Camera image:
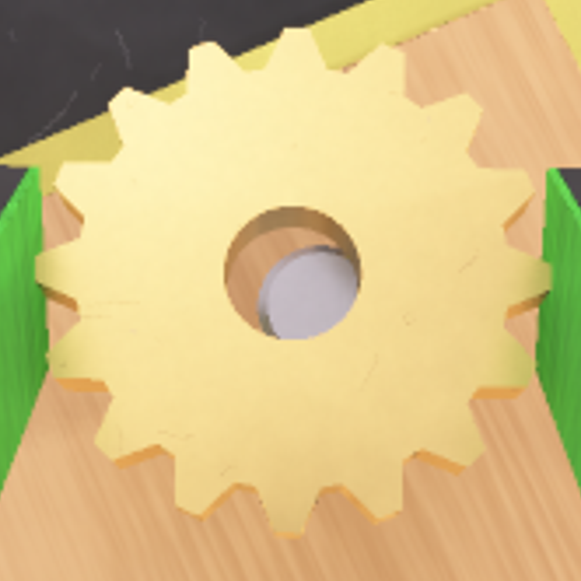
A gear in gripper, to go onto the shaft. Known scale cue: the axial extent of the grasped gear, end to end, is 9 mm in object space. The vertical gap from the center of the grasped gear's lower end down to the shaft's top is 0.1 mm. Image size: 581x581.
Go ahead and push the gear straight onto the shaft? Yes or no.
No. Move the gear 3.1 mm right and 1.5 mm down in the image. Then guide it straight on.
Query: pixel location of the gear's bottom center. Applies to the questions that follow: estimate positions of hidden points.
(292, 291)
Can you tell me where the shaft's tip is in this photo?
(321, 305)
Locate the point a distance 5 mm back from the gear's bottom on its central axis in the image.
(292, 280)
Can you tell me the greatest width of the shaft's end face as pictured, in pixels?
108 px
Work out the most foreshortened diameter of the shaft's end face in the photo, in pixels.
105 px
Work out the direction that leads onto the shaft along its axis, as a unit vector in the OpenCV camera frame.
[0.01, 0.20, 0.98]
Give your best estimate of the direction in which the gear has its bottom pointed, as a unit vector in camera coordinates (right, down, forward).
[0.01, 0.20, 0.98]
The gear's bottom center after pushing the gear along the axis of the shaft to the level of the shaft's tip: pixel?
(292, 291)
